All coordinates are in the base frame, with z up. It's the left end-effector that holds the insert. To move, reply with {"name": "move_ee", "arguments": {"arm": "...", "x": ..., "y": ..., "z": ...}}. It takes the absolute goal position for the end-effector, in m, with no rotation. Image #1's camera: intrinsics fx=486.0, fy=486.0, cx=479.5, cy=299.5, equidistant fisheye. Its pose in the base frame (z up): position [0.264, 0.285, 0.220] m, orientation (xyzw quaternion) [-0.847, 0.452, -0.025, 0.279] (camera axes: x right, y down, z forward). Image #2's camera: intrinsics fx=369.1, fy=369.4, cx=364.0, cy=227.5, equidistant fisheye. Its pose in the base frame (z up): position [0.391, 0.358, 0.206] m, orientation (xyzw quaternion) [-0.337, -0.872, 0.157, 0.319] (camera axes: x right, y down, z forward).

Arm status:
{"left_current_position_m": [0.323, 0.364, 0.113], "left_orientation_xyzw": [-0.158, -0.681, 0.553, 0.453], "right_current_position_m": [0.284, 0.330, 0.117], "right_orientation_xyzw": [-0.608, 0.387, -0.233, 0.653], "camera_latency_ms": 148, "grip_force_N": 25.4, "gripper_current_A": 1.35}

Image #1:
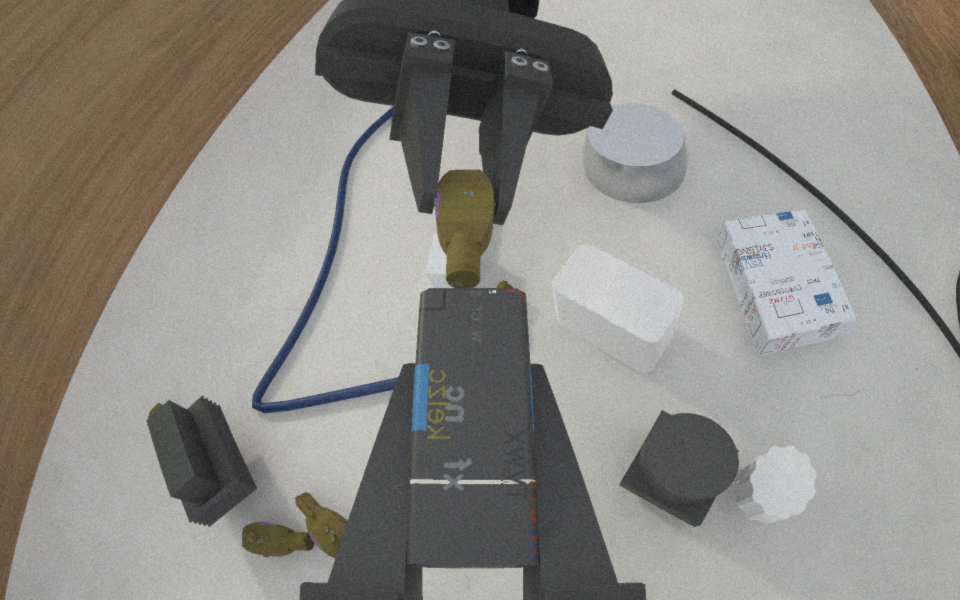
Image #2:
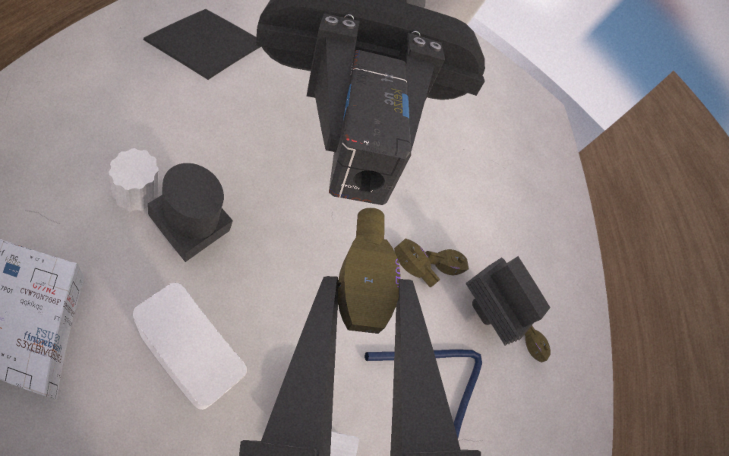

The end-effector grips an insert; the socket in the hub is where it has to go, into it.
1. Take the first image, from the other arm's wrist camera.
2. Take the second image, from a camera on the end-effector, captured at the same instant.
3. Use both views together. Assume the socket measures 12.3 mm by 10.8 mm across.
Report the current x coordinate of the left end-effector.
0.323 m
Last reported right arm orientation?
[-0.608, 0.387, -0.233, 0.653]
